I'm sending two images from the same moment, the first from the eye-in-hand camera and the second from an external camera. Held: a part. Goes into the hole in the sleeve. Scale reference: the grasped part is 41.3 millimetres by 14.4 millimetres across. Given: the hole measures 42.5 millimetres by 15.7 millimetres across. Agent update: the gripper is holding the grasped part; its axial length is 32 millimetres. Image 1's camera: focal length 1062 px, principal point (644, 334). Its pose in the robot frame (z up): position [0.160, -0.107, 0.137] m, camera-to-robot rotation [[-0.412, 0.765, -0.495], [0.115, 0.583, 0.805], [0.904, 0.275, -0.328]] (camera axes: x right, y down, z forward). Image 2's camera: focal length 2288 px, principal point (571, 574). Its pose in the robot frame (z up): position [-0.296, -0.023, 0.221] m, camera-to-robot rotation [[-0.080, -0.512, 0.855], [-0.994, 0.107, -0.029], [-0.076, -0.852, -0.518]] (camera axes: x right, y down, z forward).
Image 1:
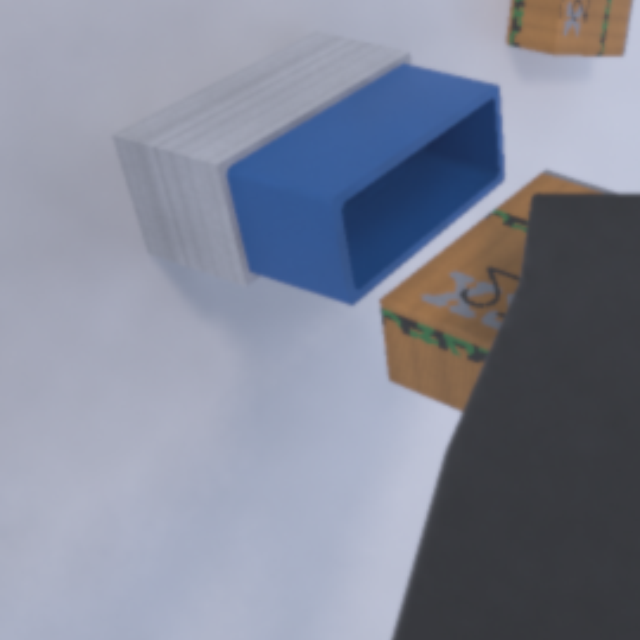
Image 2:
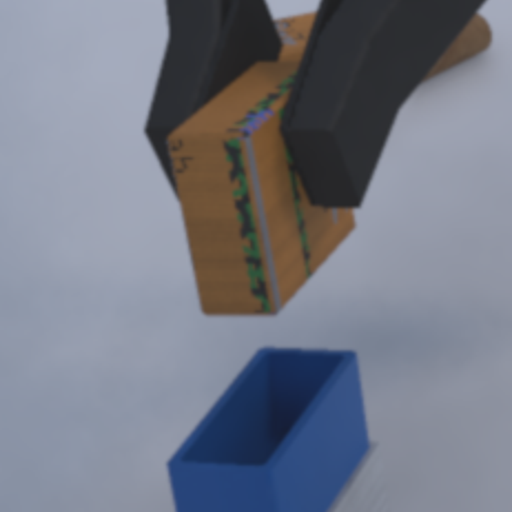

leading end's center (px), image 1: (469, 267)
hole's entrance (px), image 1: (429, 188)
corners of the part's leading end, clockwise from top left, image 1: (379, 299), (540, 172), (540, 241), (387, 374)
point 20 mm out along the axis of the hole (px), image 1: (535, 217)
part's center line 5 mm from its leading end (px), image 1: (497, 277)
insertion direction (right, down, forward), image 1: [-0.90, -0.27, 0.33]
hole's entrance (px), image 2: (265, 406)
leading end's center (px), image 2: (282, 271)
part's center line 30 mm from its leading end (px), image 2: (253, 108)
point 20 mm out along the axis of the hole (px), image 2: (248, 302)
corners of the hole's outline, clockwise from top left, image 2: (266, 351), (346, 355), (264, 466), (178, 461)
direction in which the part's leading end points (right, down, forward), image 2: [0.11, 0.87, 0.48]
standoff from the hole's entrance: 1.84 cm
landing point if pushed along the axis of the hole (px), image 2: (296, 364)
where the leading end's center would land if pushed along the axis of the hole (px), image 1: (367, 236)
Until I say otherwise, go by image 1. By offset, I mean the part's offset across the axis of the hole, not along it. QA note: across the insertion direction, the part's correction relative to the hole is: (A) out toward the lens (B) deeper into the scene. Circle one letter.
B
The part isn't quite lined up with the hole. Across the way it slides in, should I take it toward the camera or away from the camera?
away
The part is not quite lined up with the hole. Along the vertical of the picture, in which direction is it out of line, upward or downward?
Downward
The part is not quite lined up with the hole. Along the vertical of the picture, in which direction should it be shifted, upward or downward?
Upward
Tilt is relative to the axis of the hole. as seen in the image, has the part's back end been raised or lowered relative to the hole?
it's been lowered.
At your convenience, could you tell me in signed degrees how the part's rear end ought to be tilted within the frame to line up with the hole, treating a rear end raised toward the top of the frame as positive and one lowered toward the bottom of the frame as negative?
+3.2°
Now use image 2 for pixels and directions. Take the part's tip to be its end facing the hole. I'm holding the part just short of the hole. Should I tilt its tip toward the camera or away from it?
Away from the camera.
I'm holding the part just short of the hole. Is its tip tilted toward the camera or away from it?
Toward the camera.
